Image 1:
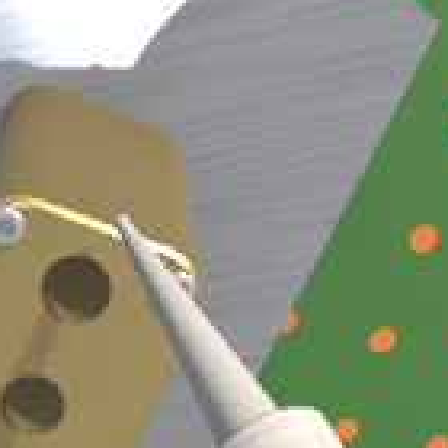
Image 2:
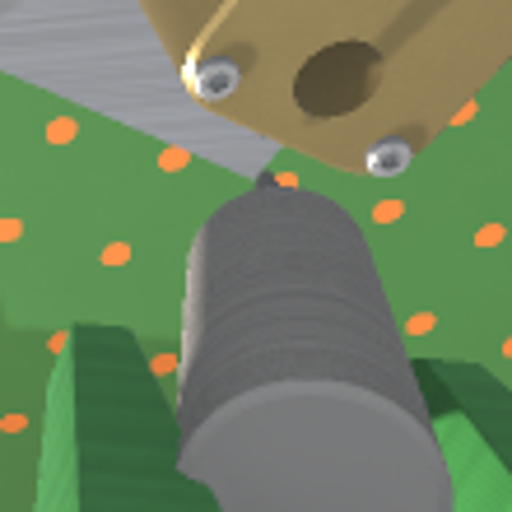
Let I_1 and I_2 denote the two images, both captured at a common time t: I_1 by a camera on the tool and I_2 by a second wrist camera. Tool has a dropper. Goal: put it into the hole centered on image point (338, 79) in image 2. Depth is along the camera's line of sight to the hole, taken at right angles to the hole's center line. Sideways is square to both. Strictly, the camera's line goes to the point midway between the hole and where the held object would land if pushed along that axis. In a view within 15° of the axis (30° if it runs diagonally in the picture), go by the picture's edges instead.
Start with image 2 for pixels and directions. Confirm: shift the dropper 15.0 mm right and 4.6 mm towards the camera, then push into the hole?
No. Tilt the dropper's tail end 3° right and 31° away from the camera, pivoting on its tip. Then make that move, and slide it straight in.
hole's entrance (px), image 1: (75, 290)
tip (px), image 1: (120, 220)
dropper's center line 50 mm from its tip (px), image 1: (255, 440)
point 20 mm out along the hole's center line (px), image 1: (72, 338)
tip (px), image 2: (265, 178)
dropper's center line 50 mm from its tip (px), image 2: (276, 263)
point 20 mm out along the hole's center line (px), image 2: (395, 161)
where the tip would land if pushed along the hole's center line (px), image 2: (254, 158)
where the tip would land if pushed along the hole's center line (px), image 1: (120, 210)
